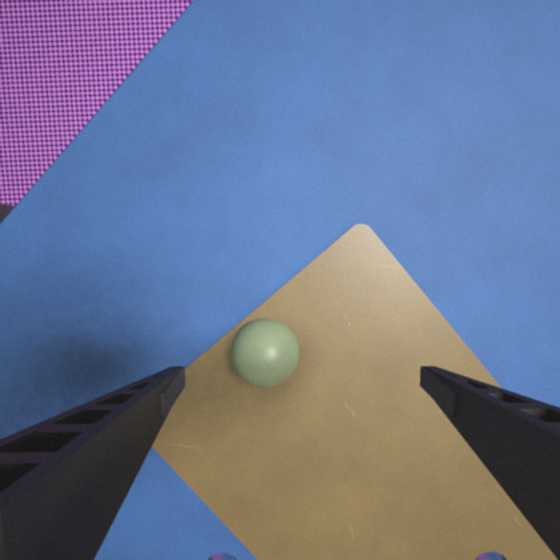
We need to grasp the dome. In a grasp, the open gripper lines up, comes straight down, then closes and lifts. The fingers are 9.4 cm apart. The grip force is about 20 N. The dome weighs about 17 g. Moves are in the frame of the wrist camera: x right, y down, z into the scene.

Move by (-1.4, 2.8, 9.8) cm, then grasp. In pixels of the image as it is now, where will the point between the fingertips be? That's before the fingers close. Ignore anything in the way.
(272, 379)

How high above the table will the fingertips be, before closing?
1.3 cm

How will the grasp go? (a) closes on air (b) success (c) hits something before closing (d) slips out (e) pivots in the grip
d

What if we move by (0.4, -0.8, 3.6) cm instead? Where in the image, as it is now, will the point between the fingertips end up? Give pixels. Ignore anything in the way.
(305, 340)

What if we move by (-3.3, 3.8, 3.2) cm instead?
(230, 436)
